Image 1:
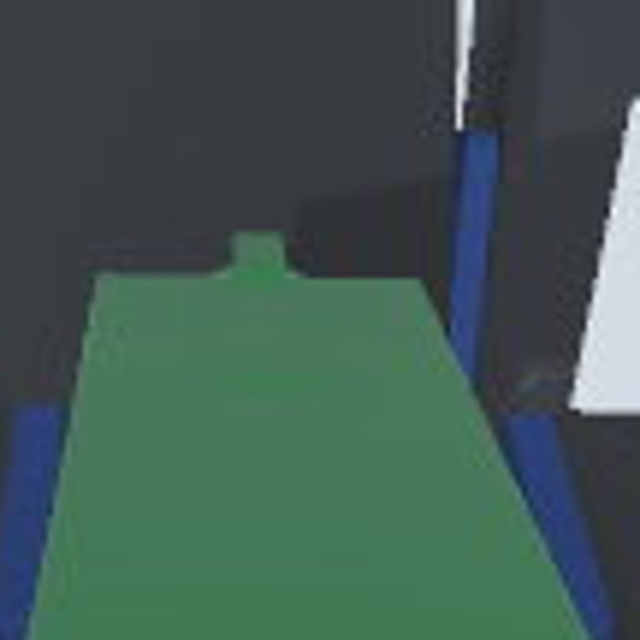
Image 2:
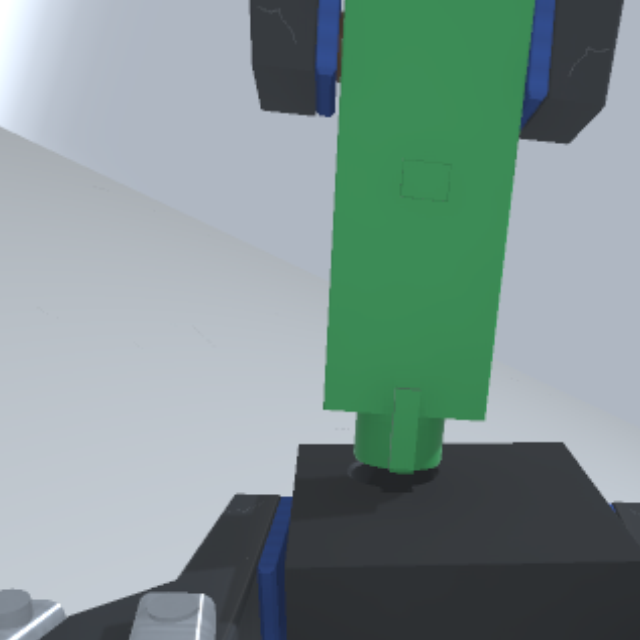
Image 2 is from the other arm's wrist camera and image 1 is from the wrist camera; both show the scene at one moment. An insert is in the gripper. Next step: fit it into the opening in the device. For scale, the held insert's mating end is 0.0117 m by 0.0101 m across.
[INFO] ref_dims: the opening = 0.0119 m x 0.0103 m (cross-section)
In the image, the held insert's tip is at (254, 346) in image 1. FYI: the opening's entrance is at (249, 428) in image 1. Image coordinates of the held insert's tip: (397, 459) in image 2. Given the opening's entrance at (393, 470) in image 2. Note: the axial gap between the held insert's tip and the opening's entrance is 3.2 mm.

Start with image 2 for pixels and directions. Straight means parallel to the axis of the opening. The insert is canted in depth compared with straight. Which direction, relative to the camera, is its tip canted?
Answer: Toward the camera

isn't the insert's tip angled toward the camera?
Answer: yes

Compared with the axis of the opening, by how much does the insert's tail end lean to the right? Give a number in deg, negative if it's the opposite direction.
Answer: +4.0

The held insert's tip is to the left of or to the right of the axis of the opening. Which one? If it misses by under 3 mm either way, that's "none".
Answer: none

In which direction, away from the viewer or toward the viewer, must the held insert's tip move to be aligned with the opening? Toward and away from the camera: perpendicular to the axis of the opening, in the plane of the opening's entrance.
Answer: Away
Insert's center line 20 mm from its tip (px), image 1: (265, 437)
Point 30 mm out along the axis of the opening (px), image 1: (314, 523)
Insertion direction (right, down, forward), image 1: [-0.11, -0.17, 0.98]
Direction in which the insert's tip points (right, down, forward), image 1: [-0.03, -0.28, 0.96]
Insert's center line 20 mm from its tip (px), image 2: (412, 280)
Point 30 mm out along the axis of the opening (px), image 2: (395, 211)
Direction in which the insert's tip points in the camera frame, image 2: [-0.09, 0.96, 0.28]
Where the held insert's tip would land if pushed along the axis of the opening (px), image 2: (396, 486)
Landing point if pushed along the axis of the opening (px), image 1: (248, 340)
